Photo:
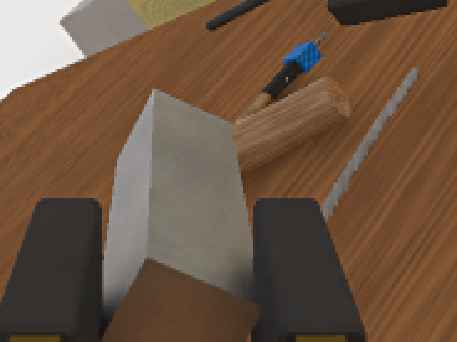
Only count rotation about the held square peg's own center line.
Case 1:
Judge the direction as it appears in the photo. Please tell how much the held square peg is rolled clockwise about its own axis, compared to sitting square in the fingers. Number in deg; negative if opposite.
26.4

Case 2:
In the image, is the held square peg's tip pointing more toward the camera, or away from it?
Away
